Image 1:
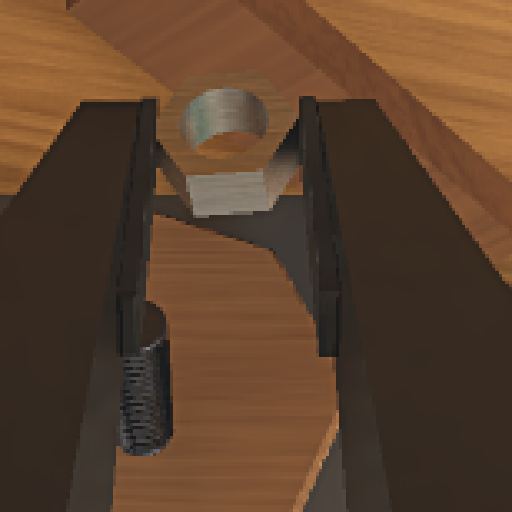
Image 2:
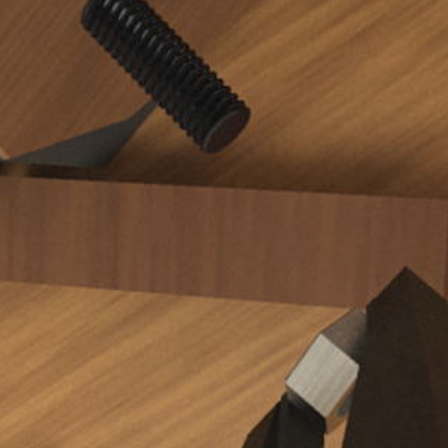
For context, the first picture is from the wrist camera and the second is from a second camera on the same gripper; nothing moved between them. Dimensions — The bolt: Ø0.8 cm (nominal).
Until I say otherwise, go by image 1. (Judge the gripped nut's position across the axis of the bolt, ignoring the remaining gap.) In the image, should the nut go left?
Yes
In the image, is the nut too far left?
No
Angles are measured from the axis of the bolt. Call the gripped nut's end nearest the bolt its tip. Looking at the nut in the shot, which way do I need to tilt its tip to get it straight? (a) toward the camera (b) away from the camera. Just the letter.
a
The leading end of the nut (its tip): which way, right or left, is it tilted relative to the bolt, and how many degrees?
Right, 7°
